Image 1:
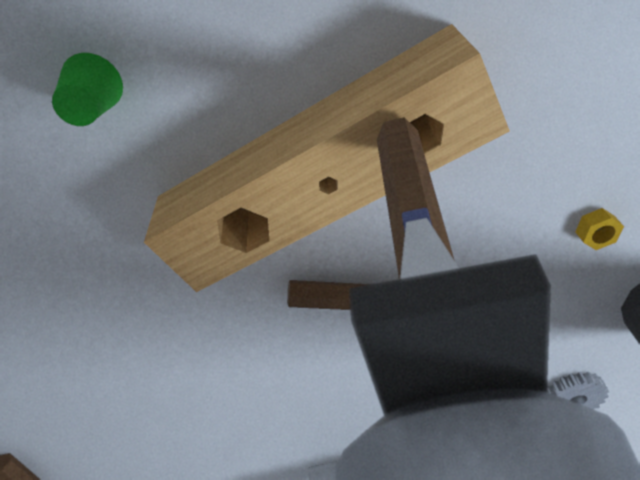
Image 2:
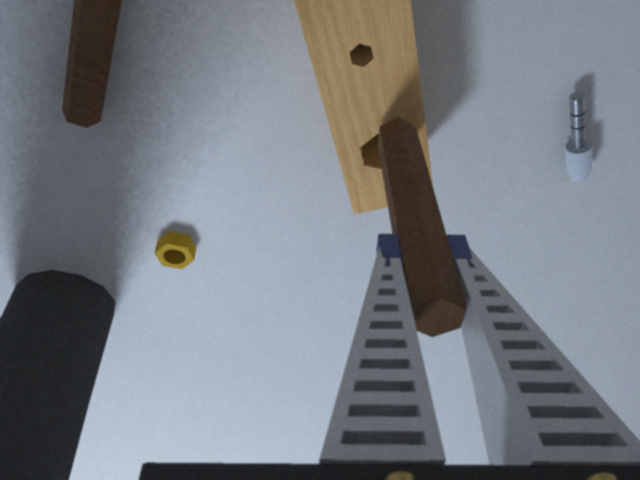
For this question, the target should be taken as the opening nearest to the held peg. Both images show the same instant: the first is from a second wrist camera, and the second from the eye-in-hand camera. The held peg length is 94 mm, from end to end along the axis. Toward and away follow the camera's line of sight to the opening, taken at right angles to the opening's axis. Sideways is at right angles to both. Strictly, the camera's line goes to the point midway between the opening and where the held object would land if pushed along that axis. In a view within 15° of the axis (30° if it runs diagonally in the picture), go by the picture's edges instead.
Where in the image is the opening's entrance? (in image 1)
(422, 135)

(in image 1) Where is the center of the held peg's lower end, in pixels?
(396, 134)

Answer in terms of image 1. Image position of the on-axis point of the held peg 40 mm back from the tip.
(410, 195)

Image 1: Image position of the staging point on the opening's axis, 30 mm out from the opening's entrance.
(441, 173)

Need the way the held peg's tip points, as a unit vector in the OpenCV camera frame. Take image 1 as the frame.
[0.00, -0.66, 0.75]

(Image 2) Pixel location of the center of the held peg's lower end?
(396, 135)

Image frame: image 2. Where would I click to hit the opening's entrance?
(381, 152)

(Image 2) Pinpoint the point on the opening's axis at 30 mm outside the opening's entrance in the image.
(390, 201)

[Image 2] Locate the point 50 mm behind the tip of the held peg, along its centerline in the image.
(413, 214)

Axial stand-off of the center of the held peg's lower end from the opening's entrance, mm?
2.4 mm

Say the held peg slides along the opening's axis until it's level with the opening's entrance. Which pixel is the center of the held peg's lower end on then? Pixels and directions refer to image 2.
(395, 131)

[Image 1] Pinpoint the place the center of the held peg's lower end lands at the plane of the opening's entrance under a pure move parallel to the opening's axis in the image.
(395, 131)

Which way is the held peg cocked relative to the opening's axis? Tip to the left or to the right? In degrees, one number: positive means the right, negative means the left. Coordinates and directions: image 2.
0.5

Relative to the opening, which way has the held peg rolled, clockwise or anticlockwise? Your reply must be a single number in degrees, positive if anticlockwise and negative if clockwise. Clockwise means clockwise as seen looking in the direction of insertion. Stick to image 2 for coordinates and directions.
-15.2

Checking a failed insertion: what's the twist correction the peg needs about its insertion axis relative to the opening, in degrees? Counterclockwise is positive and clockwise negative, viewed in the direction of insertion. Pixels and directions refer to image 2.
15.2°

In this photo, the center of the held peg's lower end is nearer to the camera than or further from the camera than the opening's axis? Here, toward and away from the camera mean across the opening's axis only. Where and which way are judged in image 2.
nearer

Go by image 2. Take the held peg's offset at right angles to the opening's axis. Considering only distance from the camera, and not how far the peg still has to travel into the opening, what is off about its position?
It is too close to the camera

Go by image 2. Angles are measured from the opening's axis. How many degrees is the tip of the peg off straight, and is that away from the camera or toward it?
5.3°, away from the camera
